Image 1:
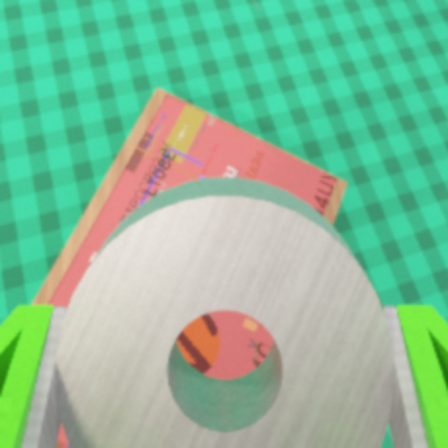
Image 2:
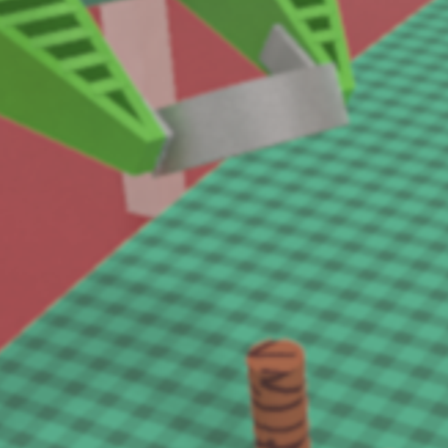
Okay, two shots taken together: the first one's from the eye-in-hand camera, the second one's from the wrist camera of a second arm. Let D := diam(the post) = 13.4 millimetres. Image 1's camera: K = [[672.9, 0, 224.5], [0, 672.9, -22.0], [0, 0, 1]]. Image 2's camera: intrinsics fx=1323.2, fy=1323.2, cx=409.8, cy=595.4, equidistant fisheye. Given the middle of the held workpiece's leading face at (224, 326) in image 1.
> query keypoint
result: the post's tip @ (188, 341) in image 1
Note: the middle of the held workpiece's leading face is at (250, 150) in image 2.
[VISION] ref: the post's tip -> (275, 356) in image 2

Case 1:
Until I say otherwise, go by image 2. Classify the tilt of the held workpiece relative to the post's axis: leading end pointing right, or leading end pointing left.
right
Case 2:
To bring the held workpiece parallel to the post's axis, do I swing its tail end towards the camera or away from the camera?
towards
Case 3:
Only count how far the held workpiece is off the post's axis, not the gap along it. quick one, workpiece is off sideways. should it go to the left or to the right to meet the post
to the right
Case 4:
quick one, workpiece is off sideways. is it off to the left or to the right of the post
to the left
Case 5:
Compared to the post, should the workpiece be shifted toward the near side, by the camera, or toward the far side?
Toward the near side, 3 mm.
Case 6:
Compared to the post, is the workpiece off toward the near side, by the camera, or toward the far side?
Toward the far side, 3 mm.
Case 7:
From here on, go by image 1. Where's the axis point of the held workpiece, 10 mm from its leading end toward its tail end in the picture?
(224, 358)
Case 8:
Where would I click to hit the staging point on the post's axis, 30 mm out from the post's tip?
(206, 322)
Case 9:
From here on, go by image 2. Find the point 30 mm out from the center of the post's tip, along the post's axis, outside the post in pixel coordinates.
(266, 246)
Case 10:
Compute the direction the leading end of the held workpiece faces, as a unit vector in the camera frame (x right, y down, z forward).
[0.24, 0.90, 0.36]
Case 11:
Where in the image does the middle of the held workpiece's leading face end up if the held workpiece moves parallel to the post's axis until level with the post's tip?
(266, 349)
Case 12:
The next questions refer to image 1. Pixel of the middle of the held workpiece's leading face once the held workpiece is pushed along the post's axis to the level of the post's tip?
(186, 359)
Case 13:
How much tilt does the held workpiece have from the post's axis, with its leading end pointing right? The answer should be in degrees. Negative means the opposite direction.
+8
